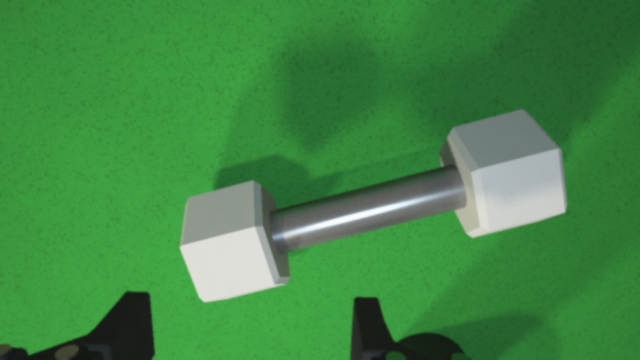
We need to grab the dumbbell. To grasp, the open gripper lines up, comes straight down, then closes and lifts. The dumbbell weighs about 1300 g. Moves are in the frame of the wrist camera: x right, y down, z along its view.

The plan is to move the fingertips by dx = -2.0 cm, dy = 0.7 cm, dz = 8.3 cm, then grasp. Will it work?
No

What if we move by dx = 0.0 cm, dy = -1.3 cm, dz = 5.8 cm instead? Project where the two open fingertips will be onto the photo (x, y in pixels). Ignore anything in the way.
(207, 247) and (341, 250)

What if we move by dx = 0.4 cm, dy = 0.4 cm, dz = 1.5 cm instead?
(183, 318) and (359, 322)

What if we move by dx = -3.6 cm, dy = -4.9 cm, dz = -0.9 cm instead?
(11, 159) and (226, 166)

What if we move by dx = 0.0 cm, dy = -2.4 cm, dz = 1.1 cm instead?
(167, 238) and (348, 243)

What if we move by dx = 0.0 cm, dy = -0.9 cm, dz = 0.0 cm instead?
(153, 292) and (351, 297)
